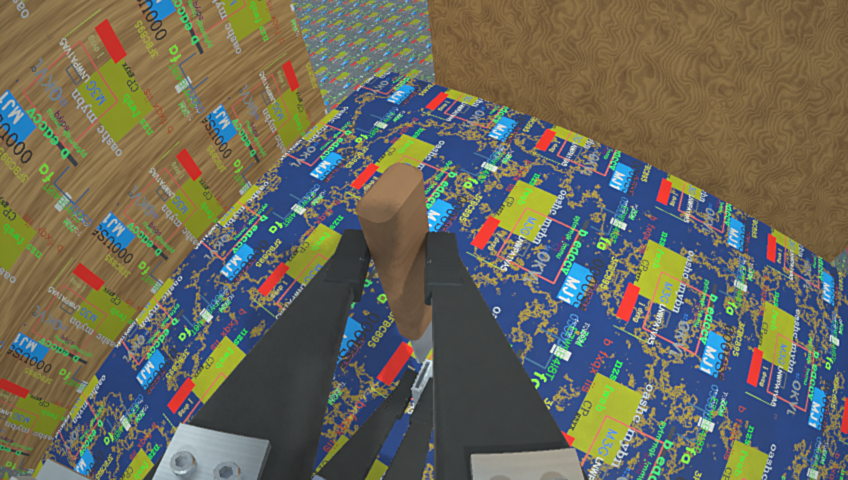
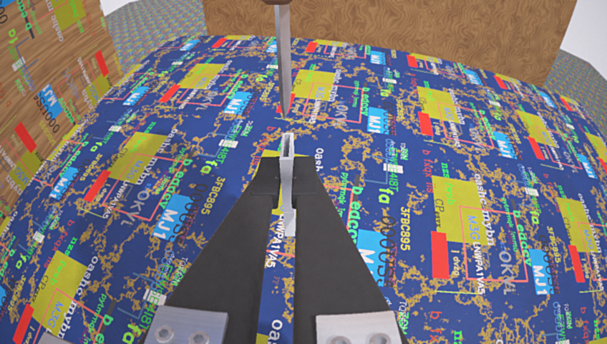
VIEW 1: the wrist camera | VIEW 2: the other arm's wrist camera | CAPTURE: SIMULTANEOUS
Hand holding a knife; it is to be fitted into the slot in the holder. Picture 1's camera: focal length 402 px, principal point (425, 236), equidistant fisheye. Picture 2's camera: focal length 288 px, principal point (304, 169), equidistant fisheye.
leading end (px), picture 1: (427, 354)
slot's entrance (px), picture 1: (422, 374)
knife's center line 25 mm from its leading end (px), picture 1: (423, 338)
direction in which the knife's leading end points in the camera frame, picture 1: [0.08, 0.59, 0.81]
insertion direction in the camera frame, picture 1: [0.02, 0.70, 0.72]
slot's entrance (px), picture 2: (286, 144)
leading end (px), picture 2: (287, 111)
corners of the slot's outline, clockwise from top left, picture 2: (285, 134), (290, 134), (288, 156), (282, 156)
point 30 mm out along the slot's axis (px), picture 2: (284, 79)
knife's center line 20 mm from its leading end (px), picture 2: (285, 70)
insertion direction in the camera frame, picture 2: [0.00, 0.80, 0.60]
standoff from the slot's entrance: 12.5 mm
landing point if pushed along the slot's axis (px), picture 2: (287, 135)
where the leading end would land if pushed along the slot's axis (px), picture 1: (427, 363)

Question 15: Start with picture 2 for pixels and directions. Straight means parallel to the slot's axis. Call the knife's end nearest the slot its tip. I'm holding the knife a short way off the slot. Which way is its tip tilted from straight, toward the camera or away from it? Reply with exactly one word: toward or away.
away

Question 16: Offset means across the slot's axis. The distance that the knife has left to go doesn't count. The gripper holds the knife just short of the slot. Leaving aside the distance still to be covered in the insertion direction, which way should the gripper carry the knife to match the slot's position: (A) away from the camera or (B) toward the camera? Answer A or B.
B

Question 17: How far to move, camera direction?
7.9 mm toward the camera.

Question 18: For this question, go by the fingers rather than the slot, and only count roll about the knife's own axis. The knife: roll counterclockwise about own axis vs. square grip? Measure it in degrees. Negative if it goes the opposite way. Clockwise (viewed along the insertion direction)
-29

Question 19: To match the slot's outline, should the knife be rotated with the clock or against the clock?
against

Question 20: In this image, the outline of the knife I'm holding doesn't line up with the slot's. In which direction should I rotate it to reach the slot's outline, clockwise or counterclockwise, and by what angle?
Counterclockwise, 8°.

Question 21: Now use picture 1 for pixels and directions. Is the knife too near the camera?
No

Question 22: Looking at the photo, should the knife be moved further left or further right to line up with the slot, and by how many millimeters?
Further left, 3.5 mm

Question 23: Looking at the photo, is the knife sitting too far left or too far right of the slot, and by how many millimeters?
Too far right, 3.5 mm
